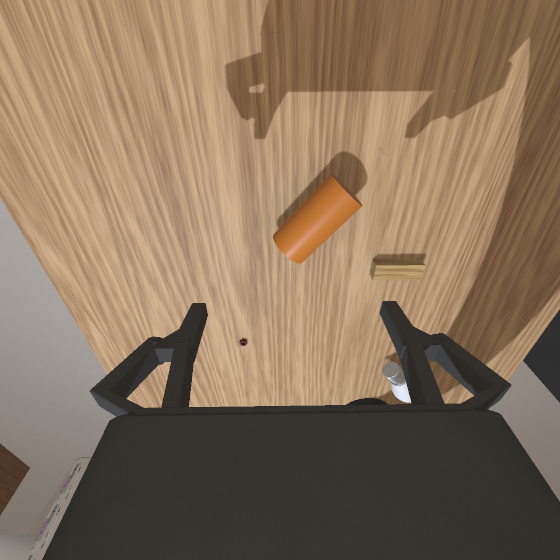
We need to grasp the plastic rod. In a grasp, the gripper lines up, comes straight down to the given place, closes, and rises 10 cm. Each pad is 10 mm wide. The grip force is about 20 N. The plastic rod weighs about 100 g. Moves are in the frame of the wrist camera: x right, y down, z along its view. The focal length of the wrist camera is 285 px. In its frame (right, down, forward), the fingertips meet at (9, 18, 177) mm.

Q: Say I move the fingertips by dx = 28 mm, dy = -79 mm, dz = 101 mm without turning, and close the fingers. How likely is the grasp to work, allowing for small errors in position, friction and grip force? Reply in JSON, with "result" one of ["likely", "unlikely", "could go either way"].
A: {"result": "likely"}

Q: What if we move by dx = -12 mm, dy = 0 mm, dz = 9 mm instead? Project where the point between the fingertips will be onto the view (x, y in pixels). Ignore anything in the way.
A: (275, 307)

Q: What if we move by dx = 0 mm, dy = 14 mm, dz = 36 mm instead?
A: (291, 322)

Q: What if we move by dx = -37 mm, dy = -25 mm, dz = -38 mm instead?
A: (222, 266)

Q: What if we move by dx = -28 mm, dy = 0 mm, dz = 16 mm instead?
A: (251, 306)
